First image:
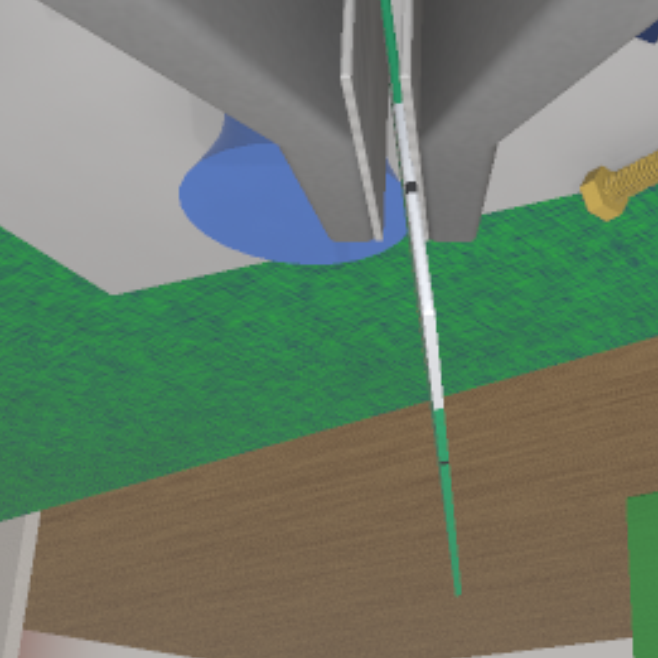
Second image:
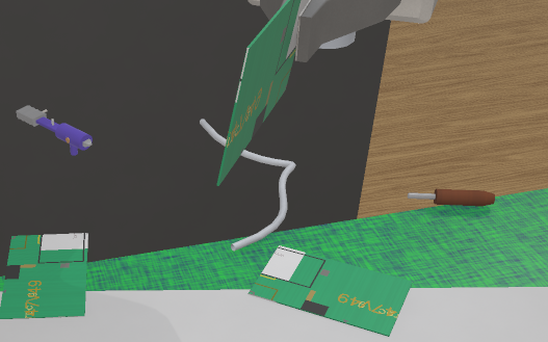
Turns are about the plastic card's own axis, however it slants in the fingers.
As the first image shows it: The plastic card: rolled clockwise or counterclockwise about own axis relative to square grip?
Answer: counterclockwise

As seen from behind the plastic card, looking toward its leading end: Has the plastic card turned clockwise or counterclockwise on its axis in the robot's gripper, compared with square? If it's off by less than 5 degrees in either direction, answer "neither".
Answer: counterclockwise
